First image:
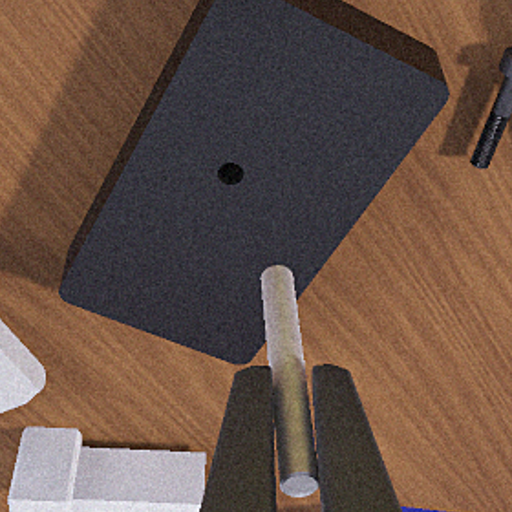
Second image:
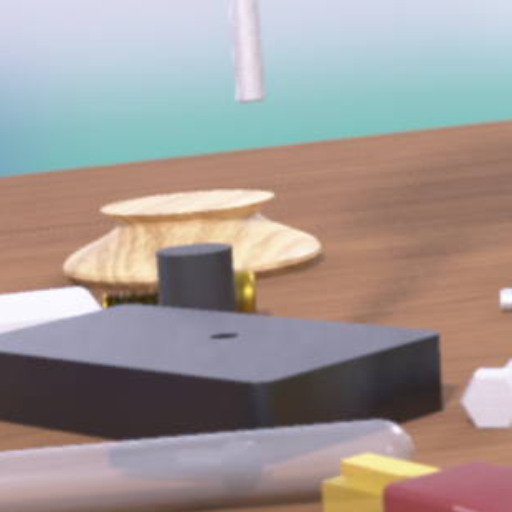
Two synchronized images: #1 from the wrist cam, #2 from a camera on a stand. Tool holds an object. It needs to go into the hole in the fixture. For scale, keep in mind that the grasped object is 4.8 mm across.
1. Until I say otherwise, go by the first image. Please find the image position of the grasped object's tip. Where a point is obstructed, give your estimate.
(276, 276)
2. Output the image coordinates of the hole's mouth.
(230, 173)
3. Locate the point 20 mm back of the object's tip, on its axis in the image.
(287, 372)
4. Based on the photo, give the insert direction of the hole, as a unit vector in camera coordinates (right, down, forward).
[-0.01, -0.65, 0.76]
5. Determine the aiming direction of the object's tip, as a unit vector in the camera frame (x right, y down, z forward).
[-0.06, -0.64, 0.77]
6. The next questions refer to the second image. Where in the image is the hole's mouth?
(224, 336)
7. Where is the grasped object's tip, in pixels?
(251, 100)
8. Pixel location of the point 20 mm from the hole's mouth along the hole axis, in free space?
(215, 225)
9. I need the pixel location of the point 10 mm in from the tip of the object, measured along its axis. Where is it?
(246, 40)
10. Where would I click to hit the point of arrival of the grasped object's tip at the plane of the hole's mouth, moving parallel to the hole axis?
(267, 343)
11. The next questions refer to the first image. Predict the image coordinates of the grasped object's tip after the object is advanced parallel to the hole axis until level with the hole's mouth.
(270, 128)
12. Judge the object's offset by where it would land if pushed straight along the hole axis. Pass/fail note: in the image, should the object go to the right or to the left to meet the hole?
To the left
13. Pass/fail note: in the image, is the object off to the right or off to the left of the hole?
Off to the right
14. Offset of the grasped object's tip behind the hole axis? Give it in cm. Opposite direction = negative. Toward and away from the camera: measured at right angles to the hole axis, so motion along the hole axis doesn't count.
-0.99
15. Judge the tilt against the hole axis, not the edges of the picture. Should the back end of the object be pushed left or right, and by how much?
Left, 2°
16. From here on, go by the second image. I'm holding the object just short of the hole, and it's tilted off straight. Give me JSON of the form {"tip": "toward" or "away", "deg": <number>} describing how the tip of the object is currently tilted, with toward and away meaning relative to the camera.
{"tip": "away", "deg": 2}
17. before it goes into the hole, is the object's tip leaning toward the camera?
no
